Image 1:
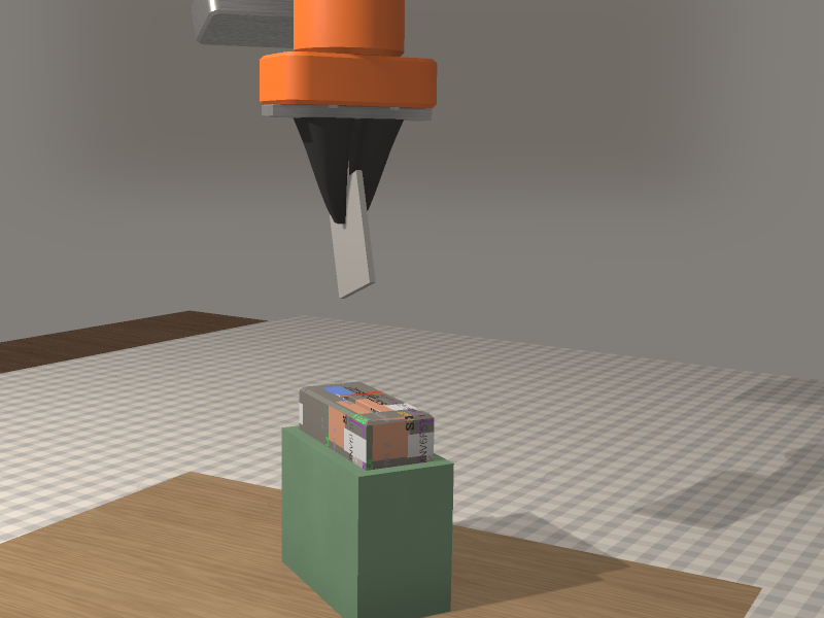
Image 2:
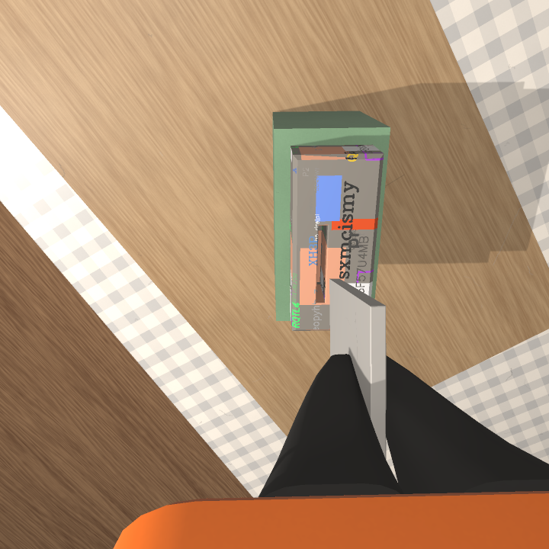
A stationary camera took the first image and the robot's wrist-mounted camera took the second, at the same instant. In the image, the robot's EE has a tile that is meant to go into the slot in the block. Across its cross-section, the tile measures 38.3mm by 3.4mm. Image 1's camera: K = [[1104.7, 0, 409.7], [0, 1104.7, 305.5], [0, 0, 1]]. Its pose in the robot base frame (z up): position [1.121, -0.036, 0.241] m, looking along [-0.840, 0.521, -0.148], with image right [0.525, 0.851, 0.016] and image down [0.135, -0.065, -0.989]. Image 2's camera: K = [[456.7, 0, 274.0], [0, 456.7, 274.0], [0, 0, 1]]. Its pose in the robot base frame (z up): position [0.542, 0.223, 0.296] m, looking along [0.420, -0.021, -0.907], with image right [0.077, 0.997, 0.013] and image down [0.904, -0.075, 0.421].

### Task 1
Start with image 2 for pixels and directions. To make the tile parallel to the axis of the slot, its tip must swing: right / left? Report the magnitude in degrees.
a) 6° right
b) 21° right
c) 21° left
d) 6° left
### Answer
a
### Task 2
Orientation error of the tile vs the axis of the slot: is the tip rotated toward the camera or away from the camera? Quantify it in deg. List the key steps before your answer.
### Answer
If it were straight, the tile would be seen about 33° from end-on
It's seen about 15° from end-on
Its rear end leans 33 - 15 = 18° toward the camera, so its tip points away from the camera
Answer: away, 18°
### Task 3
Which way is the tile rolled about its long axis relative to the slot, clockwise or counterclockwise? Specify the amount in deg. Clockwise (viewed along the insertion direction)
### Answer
0°
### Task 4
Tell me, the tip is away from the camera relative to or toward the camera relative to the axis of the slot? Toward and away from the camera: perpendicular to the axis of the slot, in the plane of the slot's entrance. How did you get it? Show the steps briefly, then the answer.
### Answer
Image 2: tip at [334, 334], slot at [321, 266]
Image 1: tip at [357, 290], slot at [360, 403]
Let g be the gap along the axis, d the offset away from image 2's camera, and s the offset to the right in image 2
s ≈ -1.7 mm
In image 2 it looks 23.7 mm out along the axis: 0.42 g + 0.91 d + 0.01 s = 23.7
In image 1 it looks 57.8 mm out along the axis: 0.97 g - 0.18 d + 0.15 s = 57.8
Solving: g = 59.6 mm, d = -1.4 mm
Answer: toward
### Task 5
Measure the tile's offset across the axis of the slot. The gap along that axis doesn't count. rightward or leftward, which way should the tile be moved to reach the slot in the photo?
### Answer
rightward
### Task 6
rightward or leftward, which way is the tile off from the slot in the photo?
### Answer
leftward
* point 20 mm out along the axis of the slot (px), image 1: [360, 366]
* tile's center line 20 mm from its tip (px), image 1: [352, 253]
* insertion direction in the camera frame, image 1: [-0.02, 0.99, 0.15]
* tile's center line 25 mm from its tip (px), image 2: [348, 353]
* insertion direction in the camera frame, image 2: [-0.01, -0.42, 0.91]
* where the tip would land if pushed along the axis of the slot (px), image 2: [317, 264]
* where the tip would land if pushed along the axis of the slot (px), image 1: [356, 403]
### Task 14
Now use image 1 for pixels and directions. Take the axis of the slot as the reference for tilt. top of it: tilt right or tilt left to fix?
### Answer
right
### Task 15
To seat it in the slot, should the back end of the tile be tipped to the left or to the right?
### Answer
right
